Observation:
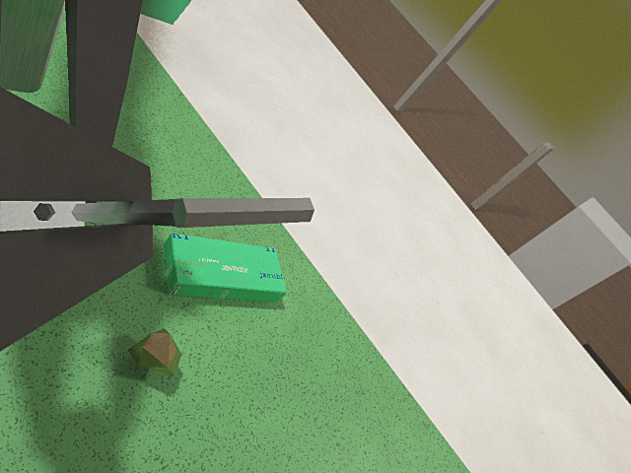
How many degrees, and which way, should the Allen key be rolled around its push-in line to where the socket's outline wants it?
5° clockwise.

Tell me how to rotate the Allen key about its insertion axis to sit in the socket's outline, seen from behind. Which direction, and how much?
Clockwise, 5 degrees

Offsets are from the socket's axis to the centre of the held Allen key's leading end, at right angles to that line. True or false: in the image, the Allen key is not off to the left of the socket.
True

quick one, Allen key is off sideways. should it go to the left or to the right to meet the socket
to the left

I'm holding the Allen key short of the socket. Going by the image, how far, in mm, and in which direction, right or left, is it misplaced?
5.2 mm, right
